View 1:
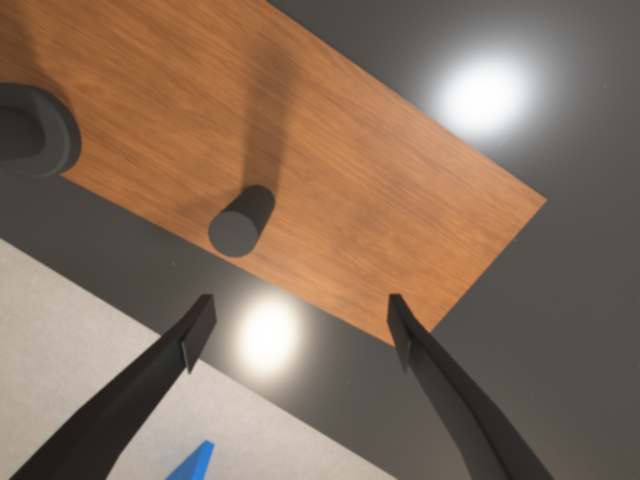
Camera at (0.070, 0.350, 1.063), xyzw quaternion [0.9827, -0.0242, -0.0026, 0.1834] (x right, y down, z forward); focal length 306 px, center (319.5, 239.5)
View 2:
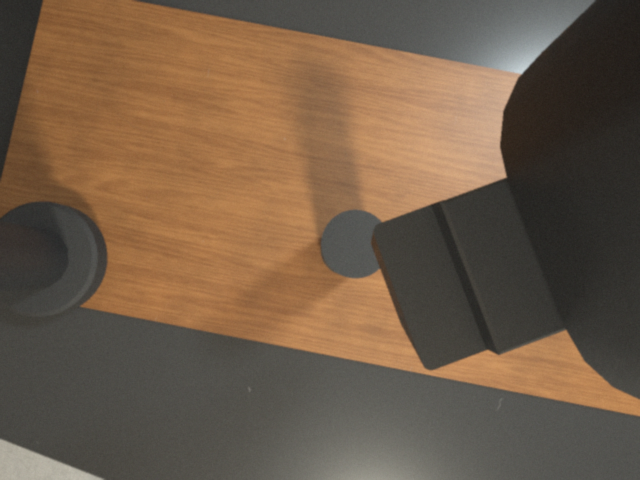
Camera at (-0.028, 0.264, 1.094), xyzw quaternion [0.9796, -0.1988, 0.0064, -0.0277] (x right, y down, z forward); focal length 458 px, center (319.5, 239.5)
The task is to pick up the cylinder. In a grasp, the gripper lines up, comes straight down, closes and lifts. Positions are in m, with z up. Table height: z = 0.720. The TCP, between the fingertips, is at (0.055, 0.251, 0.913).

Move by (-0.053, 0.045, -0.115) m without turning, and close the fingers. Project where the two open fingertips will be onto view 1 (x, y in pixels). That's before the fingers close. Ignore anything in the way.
(187, 192) and (300, 192)

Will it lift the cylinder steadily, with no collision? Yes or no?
No

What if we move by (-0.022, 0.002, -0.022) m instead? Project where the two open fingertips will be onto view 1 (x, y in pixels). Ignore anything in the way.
(192, 286) and (346, 286)

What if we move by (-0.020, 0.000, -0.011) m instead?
(188, 299) and (351, 298)

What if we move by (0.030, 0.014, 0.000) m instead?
(264, 283) and (442, 283)

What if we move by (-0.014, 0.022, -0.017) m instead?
(195, 261) and (360, 261)
